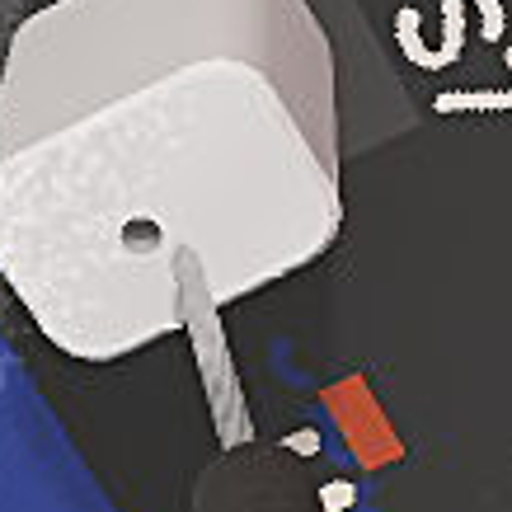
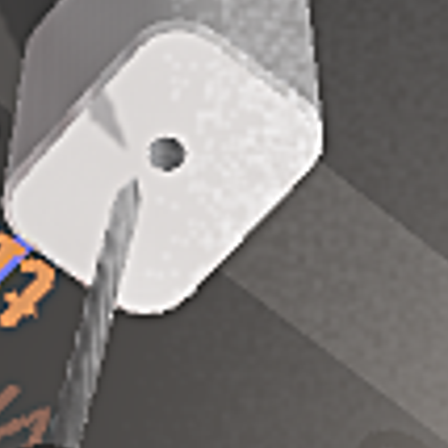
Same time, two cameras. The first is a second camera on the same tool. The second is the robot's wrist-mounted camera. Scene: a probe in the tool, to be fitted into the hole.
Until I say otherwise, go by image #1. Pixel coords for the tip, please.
(179, 243)
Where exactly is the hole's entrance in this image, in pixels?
(141, 236)
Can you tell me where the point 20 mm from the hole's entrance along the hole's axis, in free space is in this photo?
(128, 357)
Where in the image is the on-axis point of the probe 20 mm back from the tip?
(212, 352)
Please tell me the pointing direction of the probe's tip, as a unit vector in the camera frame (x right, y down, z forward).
[-0.24, -0.30, 0.92]
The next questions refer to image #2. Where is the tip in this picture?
(134, 177)
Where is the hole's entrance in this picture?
(166, 154)
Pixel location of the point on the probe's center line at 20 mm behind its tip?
(98, 312)
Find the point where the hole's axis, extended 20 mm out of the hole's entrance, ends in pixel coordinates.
(164, 266)
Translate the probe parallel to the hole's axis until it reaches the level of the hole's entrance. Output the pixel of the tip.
(134, 167)
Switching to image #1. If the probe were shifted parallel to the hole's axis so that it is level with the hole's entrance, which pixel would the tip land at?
(180, 233)
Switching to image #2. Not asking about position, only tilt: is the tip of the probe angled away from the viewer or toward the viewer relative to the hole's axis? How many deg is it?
6.3 deg toward
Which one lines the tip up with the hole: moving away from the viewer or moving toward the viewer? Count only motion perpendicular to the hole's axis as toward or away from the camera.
toward
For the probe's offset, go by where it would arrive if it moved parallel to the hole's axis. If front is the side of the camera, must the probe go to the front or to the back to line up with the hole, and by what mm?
To the front, 1 mm.
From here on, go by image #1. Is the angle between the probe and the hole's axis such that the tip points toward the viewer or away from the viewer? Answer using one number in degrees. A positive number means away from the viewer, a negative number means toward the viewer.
3.8
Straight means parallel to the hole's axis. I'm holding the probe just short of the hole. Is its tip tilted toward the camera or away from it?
Away from the camera.
